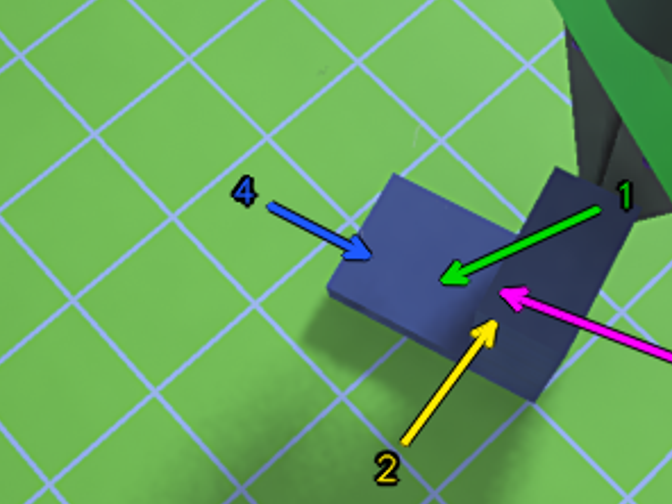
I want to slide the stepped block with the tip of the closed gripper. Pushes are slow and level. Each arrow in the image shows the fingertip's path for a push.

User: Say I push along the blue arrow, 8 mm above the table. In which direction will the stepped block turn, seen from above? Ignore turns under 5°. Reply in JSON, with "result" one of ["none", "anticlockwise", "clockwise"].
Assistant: {"result": "none"}
